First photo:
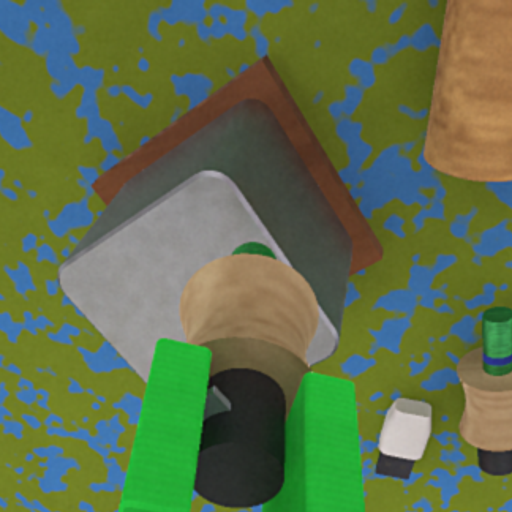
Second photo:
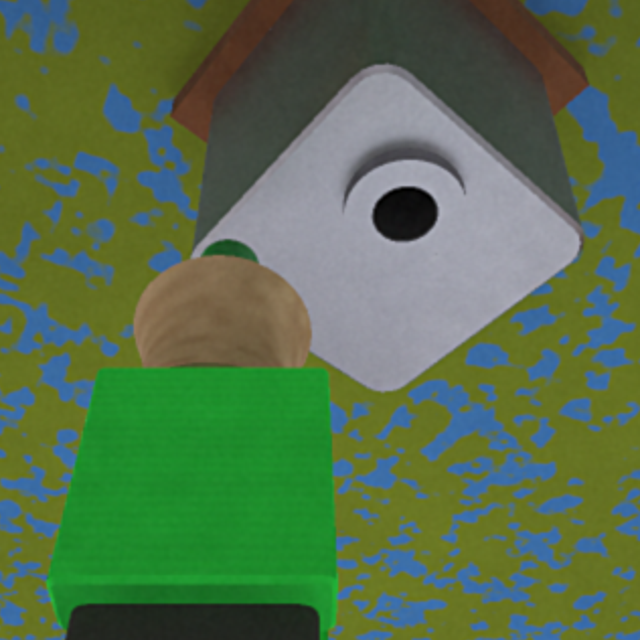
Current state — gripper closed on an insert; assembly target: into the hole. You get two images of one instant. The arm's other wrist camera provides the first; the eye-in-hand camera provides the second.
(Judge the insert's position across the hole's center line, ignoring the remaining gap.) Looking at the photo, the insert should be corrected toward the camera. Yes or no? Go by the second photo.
Yes
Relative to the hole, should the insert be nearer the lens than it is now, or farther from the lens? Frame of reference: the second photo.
Nearer
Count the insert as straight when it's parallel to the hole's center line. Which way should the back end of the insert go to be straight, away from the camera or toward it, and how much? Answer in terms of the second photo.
Away from the camera, 8 degrees.
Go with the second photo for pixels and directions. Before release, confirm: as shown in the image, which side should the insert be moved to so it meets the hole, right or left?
Right
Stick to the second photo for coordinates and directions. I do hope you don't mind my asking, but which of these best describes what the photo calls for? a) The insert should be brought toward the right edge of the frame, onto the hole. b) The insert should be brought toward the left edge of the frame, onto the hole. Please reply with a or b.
a
